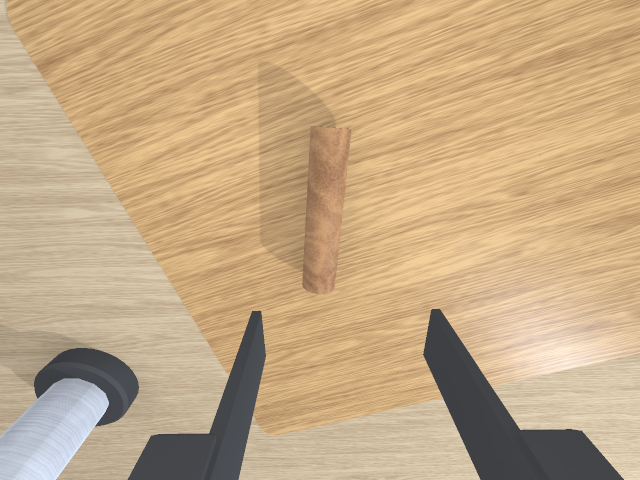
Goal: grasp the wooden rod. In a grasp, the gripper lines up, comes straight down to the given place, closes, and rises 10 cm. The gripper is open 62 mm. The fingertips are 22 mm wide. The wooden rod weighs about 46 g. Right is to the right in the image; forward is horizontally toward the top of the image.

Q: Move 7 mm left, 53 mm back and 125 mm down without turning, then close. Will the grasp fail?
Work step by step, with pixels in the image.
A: Open fingertips: [286, 282] and [357, 281]
Their height above the table: 9 mm
Way in: clear.
The fingers overlap it by 19 mm from their tips.
Width at the pads: 28 mm
Once gripped, the pads press on it head-on.
Weight: about 46 g
Center of mass: [324, 214], 59 mm horizontally from the middle of where it's gripped
The pads can hold that.
Answer: No.

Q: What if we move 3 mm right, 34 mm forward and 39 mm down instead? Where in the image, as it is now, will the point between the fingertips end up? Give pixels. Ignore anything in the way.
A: [347, 217]

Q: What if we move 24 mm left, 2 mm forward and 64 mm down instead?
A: [294, 255]
